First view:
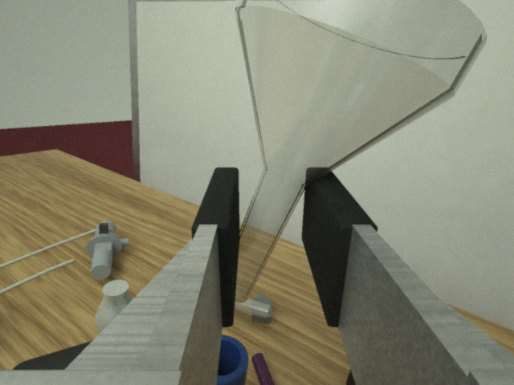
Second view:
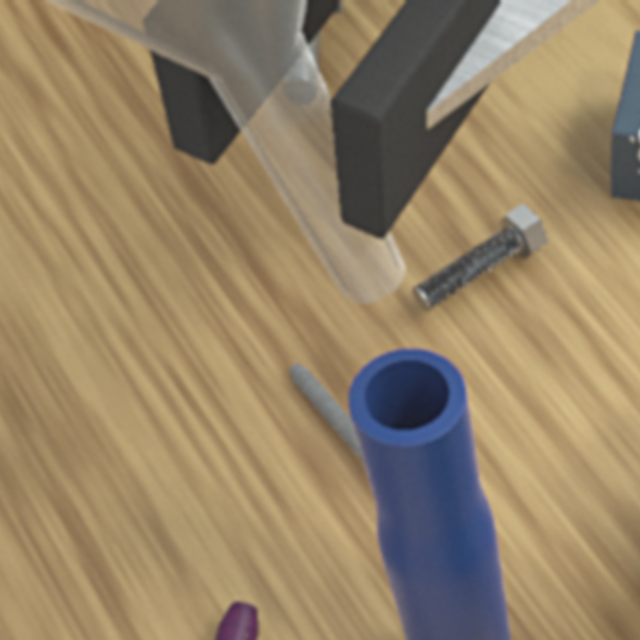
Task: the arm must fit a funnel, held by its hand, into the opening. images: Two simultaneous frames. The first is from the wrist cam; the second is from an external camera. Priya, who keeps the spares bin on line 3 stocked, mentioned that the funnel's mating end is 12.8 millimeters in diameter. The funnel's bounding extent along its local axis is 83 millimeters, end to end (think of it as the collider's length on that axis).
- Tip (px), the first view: x=234, y=290
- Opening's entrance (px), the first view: x=221, y=356
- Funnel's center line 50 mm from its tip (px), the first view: x=297, y=147
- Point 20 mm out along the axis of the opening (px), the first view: x=225, y=313
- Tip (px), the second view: x=372, y=277
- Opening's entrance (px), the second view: x=407, y=394
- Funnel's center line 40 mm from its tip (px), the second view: x=256, y=57
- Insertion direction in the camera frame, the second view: [0.00, 0.49, 0.87]
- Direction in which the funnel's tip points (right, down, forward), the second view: [0.23, 0.55, 0.80]
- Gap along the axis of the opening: 2.98 cm
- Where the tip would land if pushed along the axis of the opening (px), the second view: x=397, y=391
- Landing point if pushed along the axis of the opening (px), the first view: x=226, y=357
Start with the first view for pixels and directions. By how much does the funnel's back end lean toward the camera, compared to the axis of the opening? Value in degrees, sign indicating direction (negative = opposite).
-1
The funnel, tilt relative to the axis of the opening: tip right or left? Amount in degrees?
Left, 14°
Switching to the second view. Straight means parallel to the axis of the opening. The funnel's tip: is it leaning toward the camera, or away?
toward
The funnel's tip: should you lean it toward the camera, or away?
away
